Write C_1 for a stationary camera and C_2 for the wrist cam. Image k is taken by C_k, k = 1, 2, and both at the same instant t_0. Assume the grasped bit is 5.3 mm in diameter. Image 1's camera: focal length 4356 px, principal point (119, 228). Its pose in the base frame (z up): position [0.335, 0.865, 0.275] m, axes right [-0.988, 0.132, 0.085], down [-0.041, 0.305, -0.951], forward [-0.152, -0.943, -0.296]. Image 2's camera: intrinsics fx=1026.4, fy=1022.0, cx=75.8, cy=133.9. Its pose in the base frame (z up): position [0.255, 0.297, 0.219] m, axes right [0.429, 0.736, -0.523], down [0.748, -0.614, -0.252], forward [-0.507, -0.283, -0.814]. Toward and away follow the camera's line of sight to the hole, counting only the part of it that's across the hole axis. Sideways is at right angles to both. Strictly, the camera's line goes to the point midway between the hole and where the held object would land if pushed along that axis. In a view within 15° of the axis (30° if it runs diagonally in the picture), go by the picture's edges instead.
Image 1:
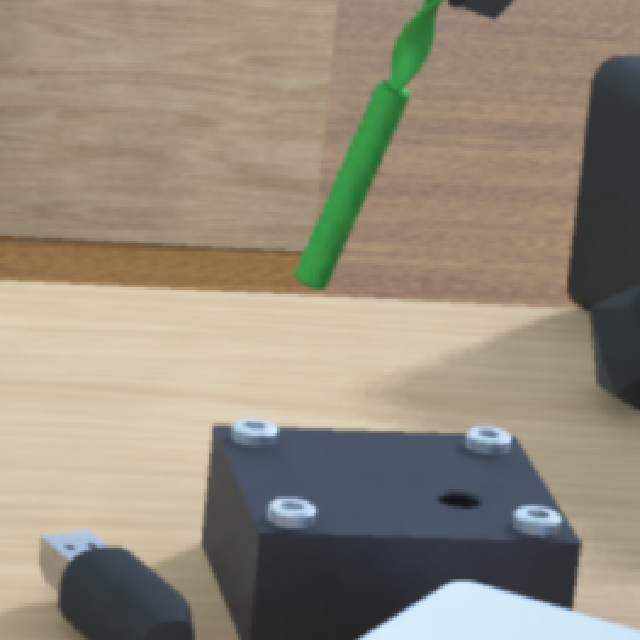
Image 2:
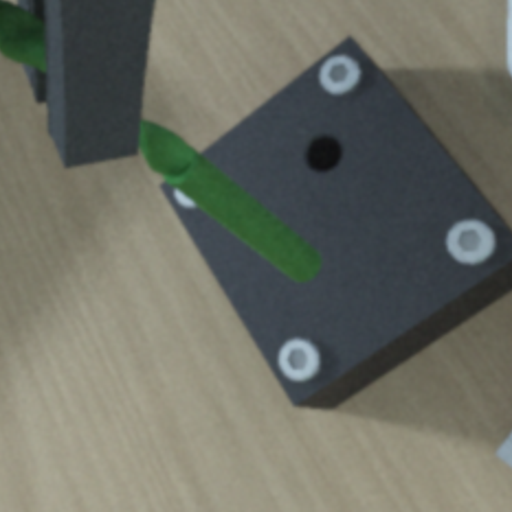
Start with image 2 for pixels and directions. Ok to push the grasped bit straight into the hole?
Not yet. Swing the grasped bit's rear end 7° toward the bottom of the picture and 16° toward the viewer, pivoting on its leading end. Move the grasped bit 16 mm toward the top of the picture and 20 mm away from the viewer. Then slide it straight in.
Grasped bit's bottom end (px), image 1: (309, 283)
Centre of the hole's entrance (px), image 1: (459, 499)
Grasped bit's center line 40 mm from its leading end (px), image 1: (417, 36)
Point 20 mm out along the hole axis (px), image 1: (474, 371)
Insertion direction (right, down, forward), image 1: [-0.09, 0.95, 0.30]
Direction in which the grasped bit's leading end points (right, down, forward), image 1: [-0.38, 0.89, 0.24]
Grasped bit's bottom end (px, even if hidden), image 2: (306, 265)
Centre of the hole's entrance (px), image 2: (323, 152)
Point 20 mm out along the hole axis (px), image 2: (281, 122)
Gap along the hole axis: 30 mm
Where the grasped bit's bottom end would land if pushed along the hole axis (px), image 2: (369, 293)
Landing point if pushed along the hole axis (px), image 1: (289, 475)

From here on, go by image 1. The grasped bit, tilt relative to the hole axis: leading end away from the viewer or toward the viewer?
Toward

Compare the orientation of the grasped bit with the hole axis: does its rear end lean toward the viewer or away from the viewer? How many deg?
Away, 4°
